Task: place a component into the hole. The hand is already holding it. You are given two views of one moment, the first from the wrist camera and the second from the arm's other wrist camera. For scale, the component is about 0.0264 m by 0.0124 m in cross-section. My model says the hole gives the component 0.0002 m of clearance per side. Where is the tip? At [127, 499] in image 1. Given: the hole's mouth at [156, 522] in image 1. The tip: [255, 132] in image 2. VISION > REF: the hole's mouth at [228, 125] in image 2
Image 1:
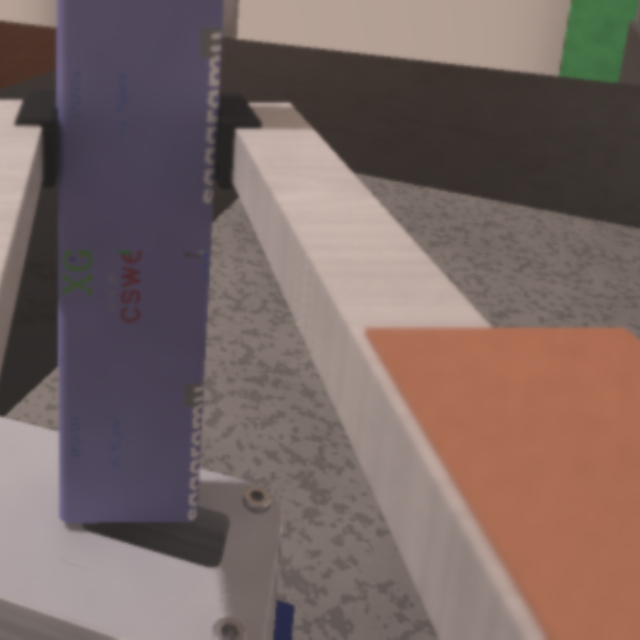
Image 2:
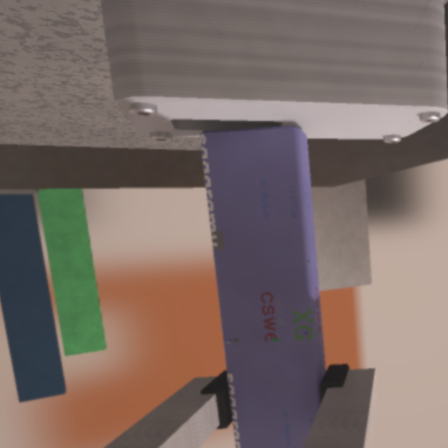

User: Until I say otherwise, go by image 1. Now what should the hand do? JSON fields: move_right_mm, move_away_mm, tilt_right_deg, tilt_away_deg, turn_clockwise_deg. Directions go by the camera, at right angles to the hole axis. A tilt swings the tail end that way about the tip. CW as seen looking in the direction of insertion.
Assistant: {"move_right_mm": 5.8, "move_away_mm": -3.9, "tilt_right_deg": 0, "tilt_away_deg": 0, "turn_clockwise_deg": 20}
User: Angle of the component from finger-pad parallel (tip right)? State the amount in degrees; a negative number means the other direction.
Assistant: 0
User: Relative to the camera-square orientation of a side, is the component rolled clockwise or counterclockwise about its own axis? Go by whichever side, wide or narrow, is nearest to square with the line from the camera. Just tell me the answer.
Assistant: counterclockwise
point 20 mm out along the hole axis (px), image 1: [159, 433]
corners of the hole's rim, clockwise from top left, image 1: [102, 479], [232, 515], [218, 571], [78, 529]
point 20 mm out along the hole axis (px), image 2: [237, 203]
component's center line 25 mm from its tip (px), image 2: [264, 225]
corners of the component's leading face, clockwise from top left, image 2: [200, 131], [296, 125], [304, 133], [217, 138]
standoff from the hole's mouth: 1 mm
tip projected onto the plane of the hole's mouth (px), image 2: [254, 127]
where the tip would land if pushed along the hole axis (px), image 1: [127, 504]
